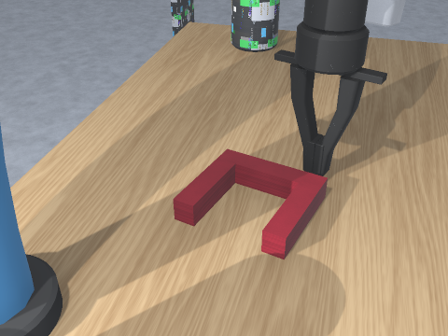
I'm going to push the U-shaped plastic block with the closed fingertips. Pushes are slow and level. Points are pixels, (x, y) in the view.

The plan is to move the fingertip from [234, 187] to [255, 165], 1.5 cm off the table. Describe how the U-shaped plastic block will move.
It slides, and turns clockwise by about 10° (seen from above).
